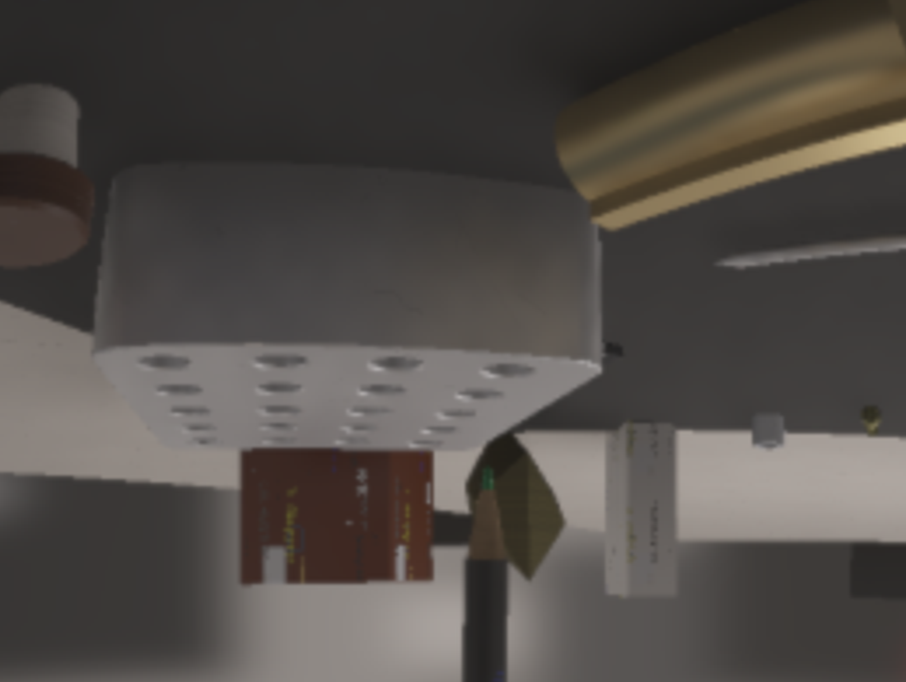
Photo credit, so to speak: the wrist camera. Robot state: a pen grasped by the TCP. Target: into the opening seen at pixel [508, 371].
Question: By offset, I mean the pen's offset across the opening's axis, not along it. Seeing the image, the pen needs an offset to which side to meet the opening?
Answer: The right
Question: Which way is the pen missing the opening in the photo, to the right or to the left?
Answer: It's missing it to the left.
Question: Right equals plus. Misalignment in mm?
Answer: -3.9 mm
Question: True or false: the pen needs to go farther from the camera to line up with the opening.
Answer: True
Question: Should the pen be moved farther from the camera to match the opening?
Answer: Yes
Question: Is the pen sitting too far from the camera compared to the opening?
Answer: No
